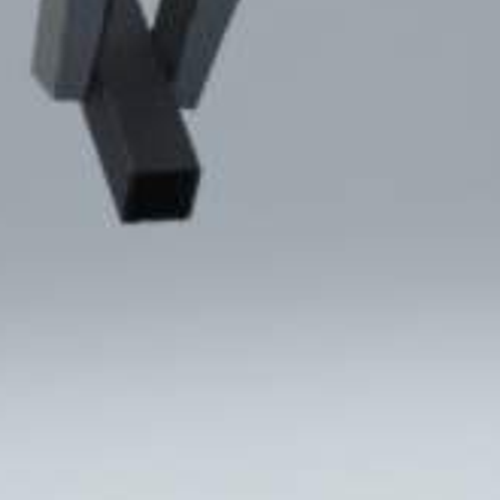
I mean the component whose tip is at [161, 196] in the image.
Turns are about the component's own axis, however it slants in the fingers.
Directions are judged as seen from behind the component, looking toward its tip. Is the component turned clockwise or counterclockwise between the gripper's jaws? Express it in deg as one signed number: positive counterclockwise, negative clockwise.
-11
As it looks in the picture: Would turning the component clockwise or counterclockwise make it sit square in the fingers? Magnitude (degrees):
clockwise, 11 degrees
